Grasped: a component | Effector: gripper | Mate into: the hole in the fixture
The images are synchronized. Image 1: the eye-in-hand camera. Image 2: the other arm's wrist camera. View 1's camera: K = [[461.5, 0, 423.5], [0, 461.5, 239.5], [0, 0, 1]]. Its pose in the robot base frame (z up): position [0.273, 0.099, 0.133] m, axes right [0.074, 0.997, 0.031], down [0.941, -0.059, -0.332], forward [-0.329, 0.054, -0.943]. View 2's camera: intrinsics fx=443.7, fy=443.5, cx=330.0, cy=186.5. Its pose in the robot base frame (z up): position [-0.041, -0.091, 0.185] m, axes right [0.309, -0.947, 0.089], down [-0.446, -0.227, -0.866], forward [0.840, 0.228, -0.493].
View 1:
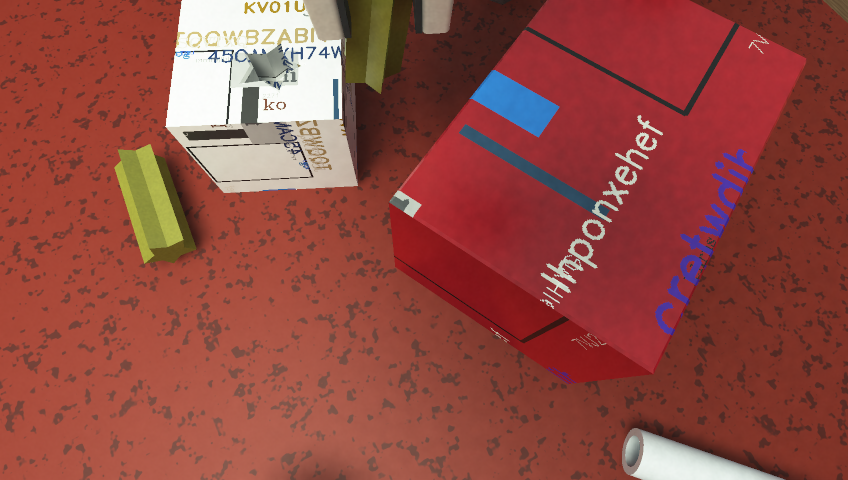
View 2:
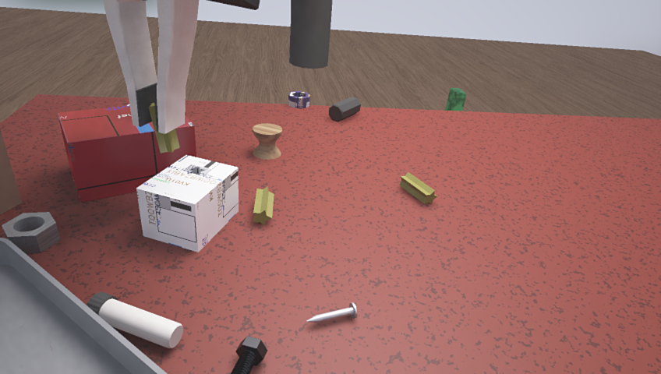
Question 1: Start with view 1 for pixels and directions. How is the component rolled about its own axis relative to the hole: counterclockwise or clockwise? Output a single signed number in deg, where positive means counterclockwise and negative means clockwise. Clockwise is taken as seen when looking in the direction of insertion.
0
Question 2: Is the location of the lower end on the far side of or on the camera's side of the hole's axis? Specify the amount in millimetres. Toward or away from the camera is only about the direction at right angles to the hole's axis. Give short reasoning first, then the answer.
View 1: lower end at (370,70), hole at (269,65)
View 2: lower end at (169,149), hole at (194,170)
Let g be the gap along the axis, d the offset away from view 1's camera, and s the offset to the right in view 1
s ≈ 23.1 mm
In view 1 it looks -7.6 mm out along the axis: 0.67 g + 0.73 d - 0.1 s = -7.6
In view 2 it looks 15.5 mm out along the axis: 0.89 g - 0.43 d + 0.18 s = 15.5
Solving: g = 6.4 mm, d = -13.1 mm
=> camera's side, 13.1 mm
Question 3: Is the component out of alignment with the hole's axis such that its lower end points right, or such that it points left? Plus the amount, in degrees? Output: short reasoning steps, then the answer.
Lower end at (370,70)
10 mm back along its center line: (373,37)
If it were straight, that would be at (366,38)
The difference has a component of 6.7 px right
At about 4.61 px/mm, that's 6.7 / 4.61 = 1.5 mm
Its rear end leans asin(1.5 / 10) = 9° that way, so its lower end points left
=> left, 9°
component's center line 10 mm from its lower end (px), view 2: (165,136)
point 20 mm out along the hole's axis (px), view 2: (193,143)
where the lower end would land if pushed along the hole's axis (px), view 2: (170,157)
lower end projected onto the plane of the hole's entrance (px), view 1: (372,87)
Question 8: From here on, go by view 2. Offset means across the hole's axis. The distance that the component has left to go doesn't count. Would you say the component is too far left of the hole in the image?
Yes
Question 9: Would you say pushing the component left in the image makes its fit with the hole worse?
Yes
